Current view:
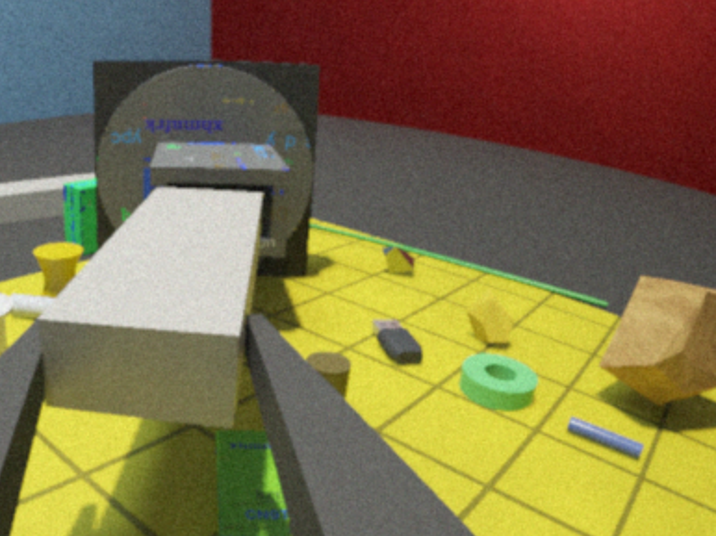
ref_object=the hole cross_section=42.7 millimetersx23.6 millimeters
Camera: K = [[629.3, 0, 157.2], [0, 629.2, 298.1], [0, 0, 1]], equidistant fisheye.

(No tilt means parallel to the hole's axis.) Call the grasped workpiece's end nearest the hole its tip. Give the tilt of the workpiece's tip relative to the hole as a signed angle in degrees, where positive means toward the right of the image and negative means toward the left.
+8°

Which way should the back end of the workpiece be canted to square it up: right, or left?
It should be canted right.

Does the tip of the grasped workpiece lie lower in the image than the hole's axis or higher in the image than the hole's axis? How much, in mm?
1 mm higher

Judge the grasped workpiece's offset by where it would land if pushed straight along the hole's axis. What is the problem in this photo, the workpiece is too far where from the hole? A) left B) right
A

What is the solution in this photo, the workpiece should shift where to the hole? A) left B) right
B

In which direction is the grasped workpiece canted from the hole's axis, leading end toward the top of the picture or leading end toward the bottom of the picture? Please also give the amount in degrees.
0 deg

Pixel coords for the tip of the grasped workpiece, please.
[208, 216]

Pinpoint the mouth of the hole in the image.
[219, 212]

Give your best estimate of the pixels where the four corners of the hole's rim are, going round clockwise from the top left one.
[166, 182], [273, 185], [270, 241], [166, 239]

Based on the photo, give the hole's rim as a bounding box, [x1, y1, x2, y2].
[166, 182, 273, 241]

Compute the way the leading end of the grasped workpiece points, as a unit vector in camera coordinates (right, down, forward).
[0.19, -0.37, 0.91]

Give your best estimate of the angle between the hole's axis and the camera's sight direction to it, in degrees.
15

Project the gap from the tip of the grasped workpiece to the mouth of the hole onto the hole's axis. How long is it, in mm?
Can't tell exactly from nearly end-on: probably 6 to 33 mm. A look from the side would settle it.

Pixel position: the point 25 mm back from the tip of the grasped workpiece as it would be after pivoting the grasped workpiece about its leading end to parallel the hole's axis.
[210, 235]

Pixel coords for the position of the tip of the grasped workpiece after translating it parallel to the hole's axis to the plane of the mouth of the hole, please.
[207, 208]
